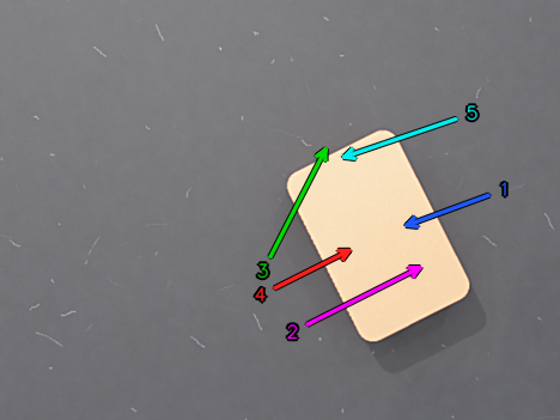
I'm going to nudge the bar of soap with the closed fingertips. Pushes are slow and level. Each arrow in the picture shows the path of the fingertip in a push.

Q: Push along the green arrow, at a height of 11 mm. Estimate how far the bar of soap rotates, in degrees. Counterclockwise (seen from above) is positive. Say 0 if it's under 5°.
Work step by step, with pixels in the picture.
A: The push goes from (270, 256) to (325, 149).
In the picture, it goes mostly up.
The center of mass is at (375, 235).
The push's line passes left of the center of mass.
Pushing up, left of the center of mass, turns it clockwise.
Answer: -31
